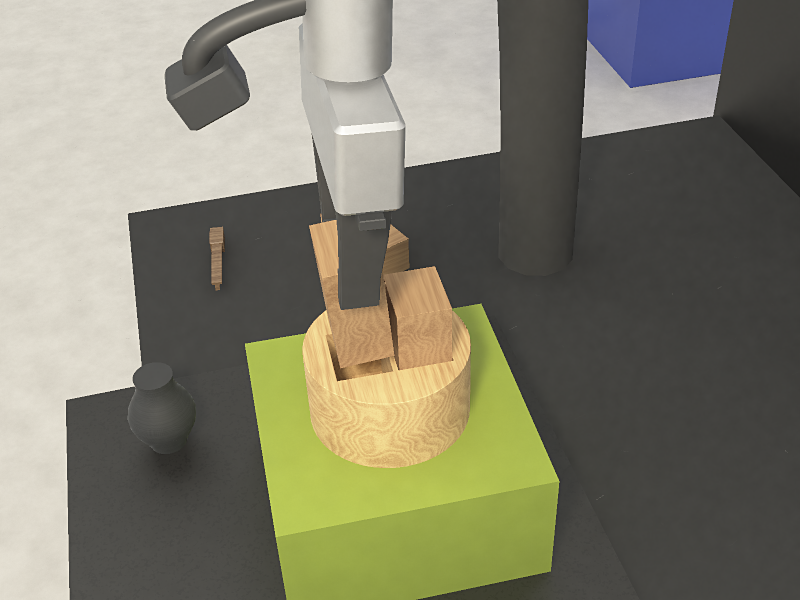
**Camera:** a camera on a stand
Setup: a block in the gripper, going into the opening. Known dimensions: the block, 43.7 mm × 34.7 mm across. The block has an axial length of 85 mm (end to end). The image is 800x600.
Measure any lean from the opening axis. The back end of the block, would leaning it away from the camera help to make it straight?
Yes

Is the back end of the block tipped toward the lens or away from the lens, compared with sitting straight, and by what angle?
Toward the lens, 9°

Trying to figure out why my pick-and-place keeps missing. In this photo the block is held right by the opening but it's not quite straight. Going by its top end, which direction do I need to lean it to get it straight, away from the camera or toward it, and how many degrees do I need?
Away from the camera, 9°

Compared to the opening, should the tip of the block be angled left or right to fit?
Left.

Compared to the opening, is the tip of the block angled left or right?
Right.

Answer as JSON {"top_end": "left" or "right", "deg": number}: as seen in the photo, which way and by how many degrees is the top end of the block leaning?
{"top_end": "left", "deg": 3}

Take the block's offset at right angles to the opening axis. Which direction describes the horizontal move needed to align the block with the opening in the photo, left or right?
Left
